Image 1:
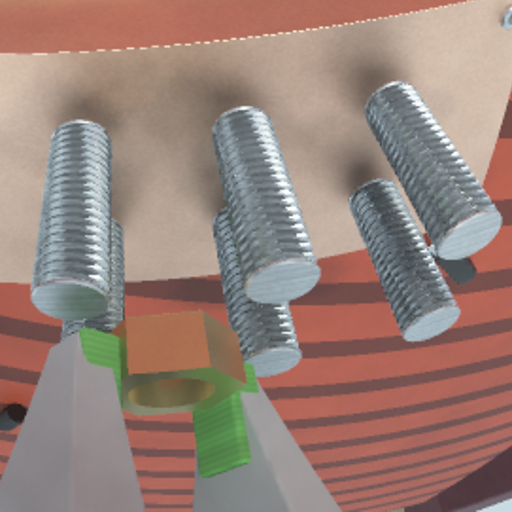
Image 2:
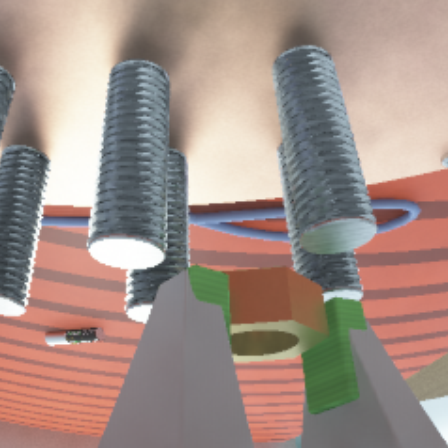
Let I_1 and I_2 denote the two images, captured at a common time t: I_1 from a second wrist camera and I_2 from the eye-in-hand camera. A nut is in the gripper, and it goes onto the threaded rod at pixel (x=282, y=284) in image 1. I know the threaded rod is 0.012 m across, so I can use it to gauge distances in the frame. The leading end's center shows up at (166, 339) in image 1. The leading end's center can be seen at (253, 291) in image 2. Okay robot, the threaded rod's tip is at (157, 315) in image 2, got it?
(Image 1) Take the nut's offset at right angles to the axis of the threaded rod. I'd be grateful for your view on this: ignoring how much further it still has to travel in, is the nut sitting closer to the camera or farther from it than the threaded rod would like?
farther
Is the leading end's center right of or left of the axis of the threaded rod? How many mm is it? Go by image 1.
18.6 mm left
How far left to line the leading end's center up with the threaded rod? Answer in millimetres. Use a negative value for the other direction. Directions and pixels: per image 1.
-18.6
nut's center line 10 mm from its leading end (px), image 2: (256, 342)
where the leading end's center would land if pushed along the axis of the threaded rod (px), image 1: (166, 336)
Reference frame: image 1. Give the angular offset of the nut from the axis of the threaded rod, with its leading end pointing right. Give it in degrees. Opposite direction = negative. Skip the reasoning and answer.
-1
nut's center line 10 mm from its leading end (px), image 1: (171, 392)
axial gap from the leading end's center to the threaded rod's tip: 0.7 mm
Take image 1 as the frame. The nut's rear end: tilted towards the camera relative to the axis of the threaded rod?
no
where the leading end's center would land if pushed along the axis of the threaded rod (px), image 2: (252, 288)
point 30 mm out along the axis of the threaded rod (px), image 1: (327, 460)
